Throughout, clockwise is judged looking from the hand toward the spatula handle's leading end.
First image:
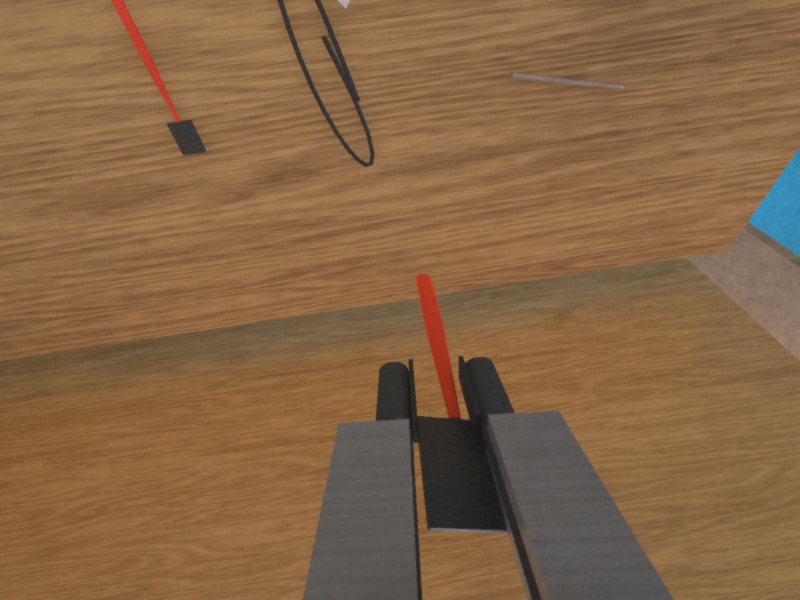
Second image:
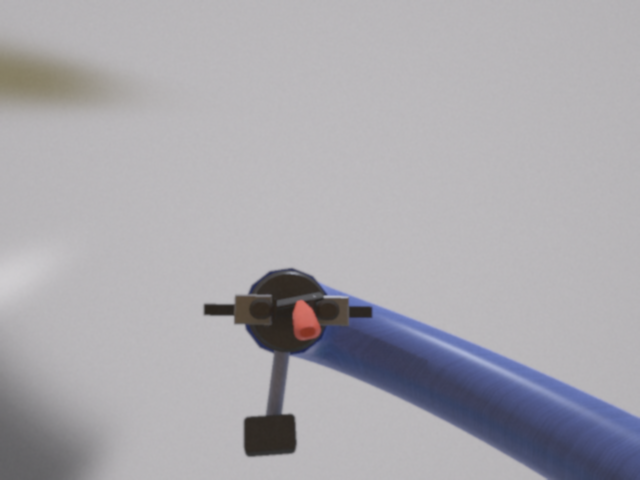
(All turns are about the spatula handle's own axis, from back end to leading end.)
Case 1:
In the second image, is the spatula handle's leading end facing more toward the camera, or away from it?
toward
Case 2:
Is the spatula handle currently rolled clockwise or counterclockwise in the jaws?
clockwise
